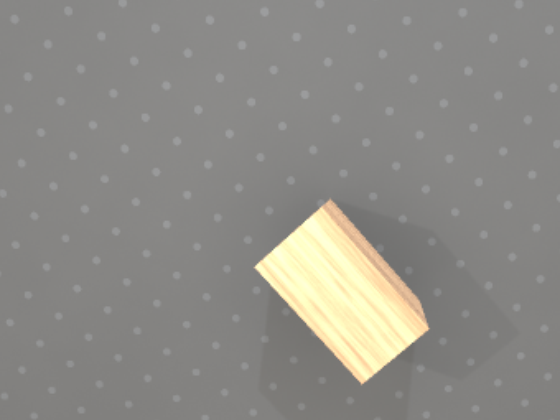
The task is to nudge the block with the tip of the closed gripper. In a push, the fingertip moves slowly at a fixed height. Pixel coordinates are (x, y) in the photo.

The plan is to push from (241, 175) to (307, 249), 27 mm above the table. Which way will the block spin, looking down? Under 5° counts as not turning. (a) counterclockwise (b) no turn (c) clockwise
b
